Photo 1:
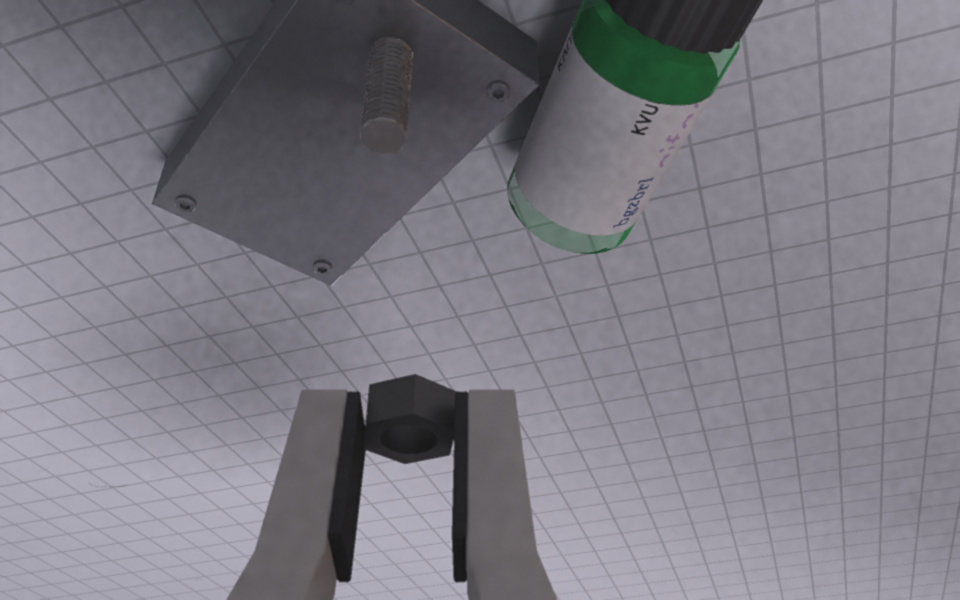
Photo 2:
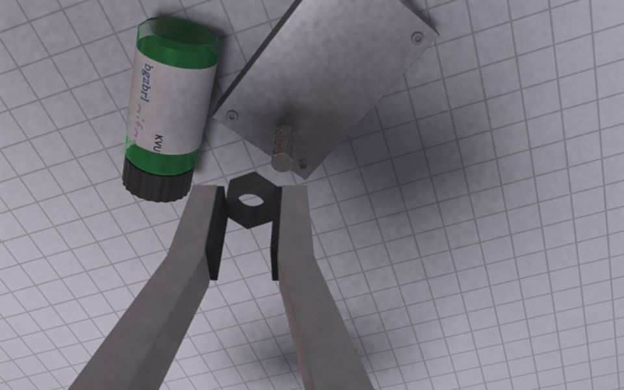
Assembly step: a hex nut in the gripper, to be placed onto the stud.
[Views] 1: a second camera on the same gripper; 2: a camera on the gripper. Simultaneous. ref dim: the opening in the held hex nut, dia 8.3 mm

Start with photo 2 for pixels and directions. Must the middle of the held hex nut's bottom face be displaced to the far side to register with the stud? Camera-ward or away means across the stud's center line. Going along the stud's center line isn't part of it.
Yes

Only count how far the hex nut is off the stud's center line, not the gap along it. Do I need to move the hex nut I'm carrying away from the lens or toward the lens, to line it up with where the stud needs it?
I need to move it away from the lens.

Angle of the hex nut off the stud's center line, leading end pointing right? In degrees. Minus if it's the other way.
0

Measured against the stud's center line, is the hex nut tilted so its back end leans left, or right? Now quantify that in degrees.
0°
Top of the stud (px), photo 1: (383, 137)
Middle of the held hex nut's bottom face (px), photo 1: (411, 399)
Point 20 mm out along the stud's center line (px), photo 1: (374, 225)
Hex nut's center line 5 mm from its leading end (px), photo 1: (409, 429)
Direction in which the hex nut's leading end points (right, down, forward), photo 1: [0.00, -0.78, 0.62]
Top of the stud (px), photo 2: (281, 163)
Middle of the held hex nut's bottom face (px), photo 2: (252, 193)
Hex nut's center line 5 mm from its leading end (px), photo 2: (250, 203)
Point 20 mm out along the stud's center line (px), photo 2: (278, 194)
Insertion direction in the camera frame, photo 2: [0.00, -0.54, 0.84]
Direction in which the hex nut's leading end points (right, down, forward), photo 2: [0.00, -0.54, 0.84]
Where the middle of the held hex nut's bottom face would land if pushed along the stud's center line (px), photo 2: (263, 126)
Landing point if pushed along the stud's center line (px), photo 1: (422, 199)

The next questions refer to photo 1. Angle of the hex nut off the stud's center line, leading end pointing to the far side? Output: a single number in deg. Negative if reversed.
0
